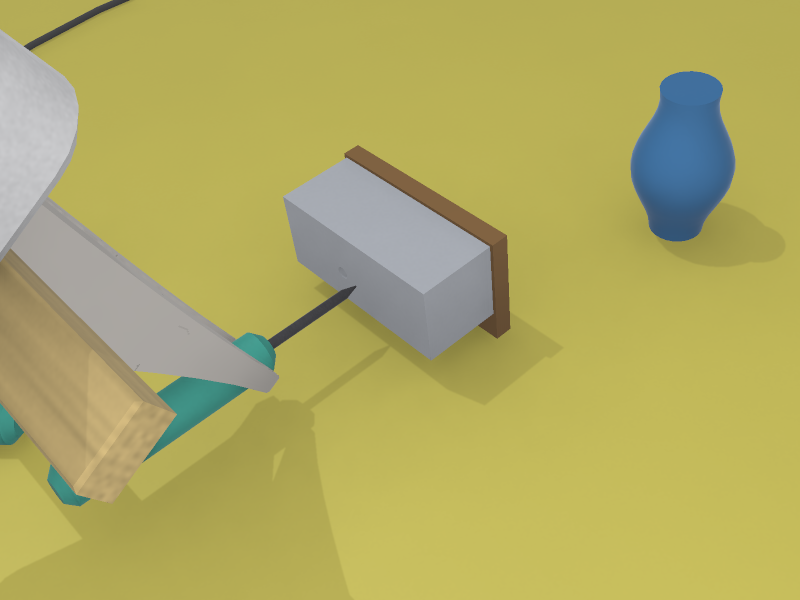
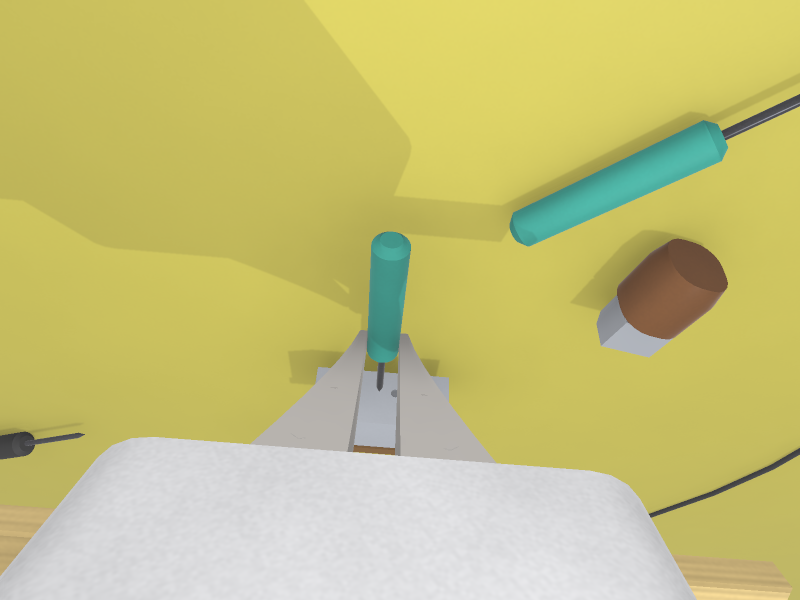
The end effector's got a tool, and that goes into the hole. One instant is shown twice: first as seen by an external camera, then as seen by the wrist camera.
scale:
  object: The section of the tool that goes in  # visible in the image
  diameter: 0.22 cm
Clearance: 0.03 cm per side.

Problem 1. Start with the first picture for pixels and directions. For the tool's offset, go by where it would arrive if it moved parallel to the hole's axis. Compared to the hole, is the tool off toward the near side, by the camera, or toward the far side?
Toward the near side, 3.6 mm.

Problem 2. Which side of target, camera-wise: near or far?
Near.

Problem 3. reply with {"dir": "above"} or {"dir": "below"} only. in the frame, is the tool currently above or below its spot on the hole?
{"dir": "below"}

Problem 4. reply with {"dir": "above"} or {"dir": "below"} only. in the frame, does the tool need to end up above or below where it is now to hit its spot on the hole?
{"dir": "above"}
